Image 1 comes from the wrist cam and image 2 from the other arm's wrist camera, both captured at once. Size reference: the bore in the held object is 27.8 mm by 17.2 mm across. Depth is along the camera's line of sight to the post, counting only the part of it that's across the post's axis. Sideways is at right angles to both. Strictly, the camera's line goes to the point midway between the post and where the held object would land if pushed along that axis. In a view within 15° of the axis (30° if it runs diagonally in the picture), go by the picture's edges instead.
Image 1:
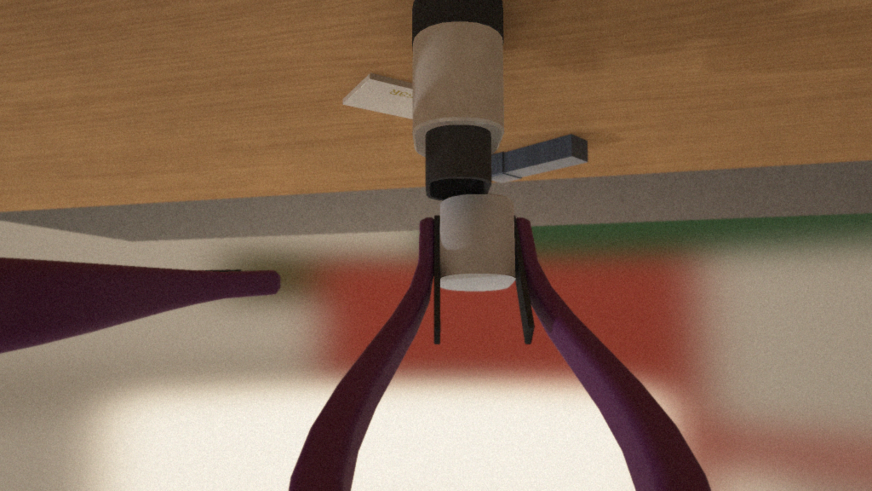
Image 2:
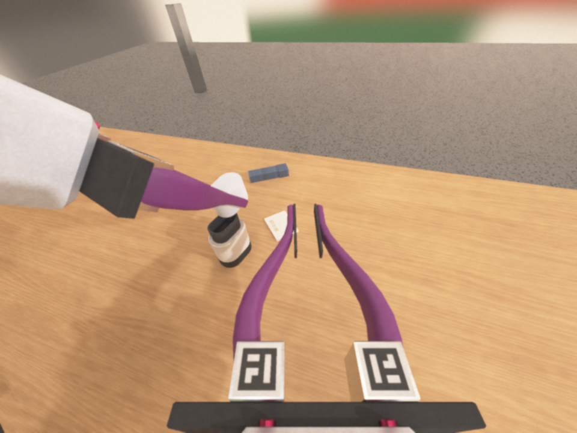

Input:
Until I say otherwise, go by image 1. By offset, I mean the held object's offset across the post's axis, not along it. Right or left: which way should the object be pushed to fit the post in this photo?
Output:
It should be pushed to the left.

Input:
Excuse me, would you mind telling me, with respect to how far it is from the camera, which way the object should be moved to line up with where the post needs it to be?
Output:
Nearer the camera

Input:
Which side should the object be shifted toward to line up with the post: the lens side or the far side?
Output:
the lens side

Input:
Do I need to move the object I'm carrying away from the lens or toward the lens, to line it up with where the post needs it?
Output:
I need to move it toward the lens.

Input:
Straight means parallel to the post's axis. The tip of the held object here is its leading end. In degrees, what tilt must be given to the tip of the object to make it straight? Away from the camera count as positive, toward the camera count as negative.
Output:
-6°

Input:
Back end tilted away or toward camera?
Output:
toward

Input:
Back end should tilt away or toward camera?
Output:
away
